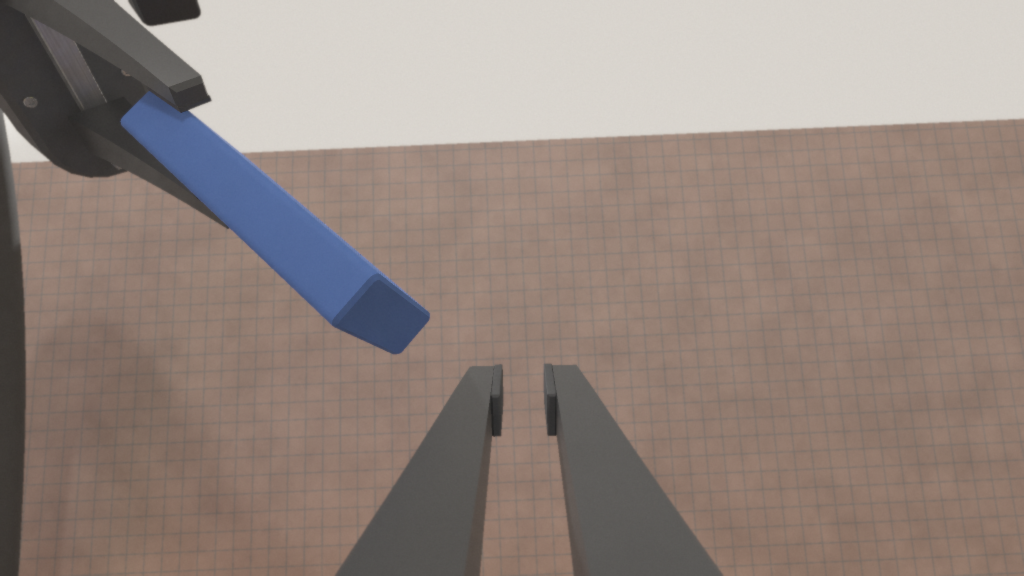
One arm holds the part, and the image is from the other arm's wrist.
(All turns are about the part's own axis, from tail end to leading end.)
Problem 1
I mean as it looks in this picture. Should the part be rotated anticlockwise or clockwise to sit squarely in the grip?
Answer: Clockwise
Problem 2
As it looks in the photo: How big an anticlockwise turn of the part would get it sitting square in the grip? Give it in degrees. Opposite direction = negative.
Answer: -28.0
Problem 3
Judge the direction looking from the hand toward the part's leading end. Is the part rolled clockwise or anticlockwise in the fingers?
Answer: Clockwise
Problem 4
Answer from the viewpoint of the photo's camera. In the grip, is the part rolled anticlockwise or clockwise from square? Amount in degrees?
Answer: Anticlockwise, 28.0°
